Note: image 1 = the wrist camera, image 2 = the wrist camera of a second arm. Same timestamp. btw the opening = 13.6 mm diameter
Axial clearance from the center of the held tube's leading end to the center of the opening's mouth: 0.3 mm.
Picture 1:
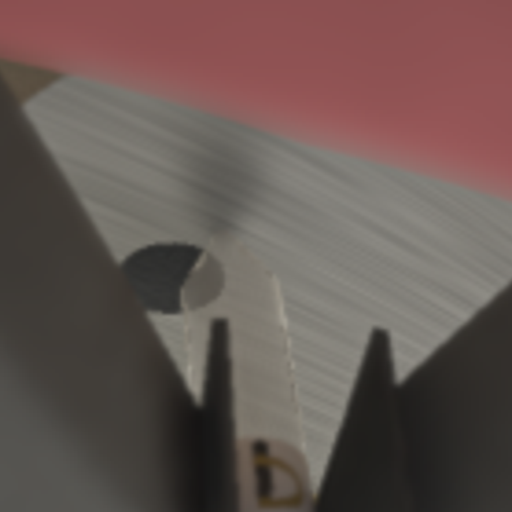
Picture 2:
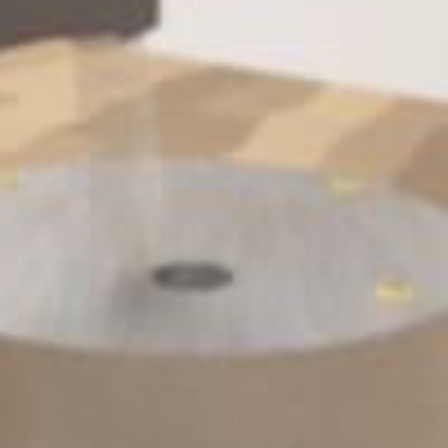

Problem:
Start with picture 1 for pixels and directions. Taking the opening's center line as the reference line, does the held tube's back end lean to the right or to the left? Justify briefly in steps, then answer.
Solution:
Leading end at (223, 239)
30 mm back along its center line: (247, 422)
If it were straight, that would be at (236, 437)
The difference has a component of 10.2 px to the right
At about 9.68 px/mm, that's 10.2 / 9.68 = 1.1 mm
Its back end leans asin(1.1 / 30) = 2° that way, so its leading end points to the left
Answer: Right
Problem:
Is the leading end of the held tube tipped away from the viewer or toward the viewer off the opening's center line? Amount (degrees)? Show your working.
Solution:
Leading end at (223, 239)
30 mm back along its center line: (247, 422)
If it were straight, that would be at (236, 437)
The difference has a component of 13.9 px toward the viewer
At about 5.43 px/mm, that's 13.9 / 5.43 = 2.6 mm
Its back end leans asin(2.6 / 30) = 5° that way, so its leading end points away from the viewer
Answer: Away, 5°
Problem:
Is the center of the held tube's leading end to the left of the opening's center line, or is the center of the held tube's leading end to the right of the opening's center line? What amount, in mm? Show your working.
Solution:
Leading end at (223, 239), opening at (170, 279)
Gap along the axis ≈ 0.3 mm
Pushed straight in, it lands at (223, 237)
Its miss has a component of 54.9 px to the right
Scale that way ≈ 8.29 px/mm
Offset = 54.9 / 8.29 = 6.6 mm
Answer: Right, 6.6 mm
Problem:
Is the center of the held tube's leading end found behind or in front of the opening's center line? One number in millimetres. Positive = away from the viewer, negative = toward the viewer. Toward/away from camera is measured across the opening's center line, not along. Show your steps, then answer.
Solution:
Picture 1: leading end at (223, 239), opening at (170, 279)
Picture 2: leading end at (130, 270), opening at (191, 275)
Let g be the gap along the axis, d the offset away from picture 1's camera, and s the offset to the right in picture 1
s ≈ 6.6 mm
In picture 1 it looks -4.9 mm out along the axis: 0.73 g + 0.68 d - 0.02 s = -4.9
In picture 2 it looks -9.8 mm across the axis (right is positive): 0.81 d - 0.59 s = -9.8
Solving: g = 0.3 mm, d = -7.3 mm
Answer: -7.3
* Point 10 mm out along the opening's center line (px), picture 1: (172, 338)
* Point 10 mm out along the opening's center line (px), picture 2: (193, 215)
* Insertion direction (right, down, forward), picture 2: [0.01, 0.95, 0.30]
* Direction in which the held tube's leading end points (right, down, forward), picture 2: [0.10, 0.94, 0.32]
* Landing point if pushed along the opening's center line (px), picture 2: (130, 272)
